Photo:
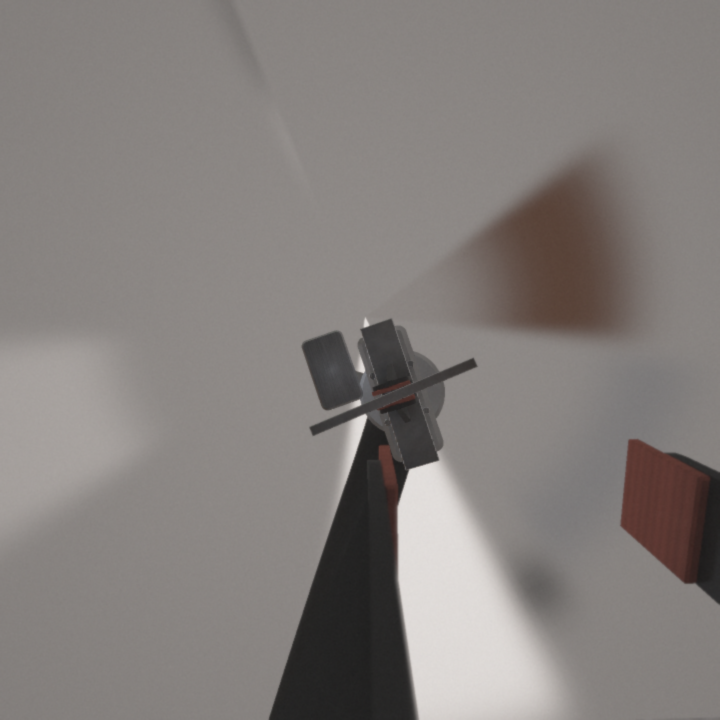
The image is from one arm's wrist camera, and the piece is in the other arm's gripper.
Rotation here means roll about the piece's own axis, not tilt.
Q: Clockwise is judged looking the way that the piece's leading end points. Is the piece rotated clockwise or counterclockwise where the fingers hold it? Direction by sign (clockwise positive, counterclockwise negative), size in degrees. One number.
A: 5
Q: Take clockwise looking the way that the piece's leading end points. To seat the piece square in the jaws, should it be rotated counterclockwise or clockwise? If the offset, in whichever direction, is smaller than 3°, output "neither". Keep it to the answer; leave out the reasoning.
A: counterclockwise
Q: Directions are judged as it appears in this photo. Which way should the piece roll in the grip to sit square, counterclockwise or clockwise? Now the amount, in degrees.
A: clockwise, 5°
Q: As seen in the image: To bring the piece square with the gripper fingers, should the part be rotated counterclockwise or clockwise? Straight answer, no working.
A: clockwise
